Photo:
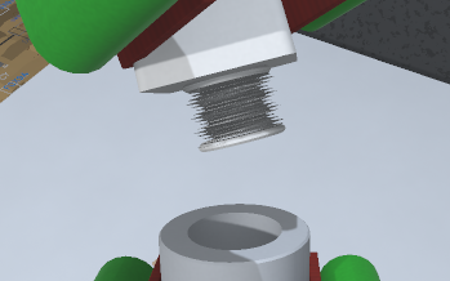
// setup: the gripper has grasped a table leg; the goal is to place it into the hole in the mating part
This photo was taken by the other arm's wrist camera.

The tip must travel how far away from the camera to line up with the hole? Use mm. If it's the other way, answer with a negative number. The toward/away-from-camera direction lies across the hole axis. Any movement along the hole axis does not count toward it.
2.2

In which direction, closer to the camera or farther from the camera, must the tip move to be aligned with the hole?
farther

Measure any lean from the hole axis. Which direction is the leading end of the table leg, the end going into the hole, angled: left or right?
right

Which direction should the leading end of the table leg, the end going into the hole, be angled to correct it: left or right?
left

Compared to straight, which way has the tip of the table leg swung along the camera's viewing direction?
Toward the camera

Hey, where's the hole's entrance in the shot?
(235, 230)

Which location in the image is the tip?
(243, 141)

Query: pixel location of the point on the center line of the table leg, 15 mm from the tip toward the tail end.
(220, 55)

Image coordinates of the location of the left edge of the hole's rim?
(187, 231)

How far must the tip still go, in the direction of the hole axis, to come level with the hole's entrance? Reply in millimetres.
17.6 mm

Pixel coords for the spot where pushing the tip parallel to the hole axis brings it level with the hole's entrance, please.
(245, 234)

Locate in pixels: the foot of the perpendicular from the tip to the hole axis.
(232, 138)
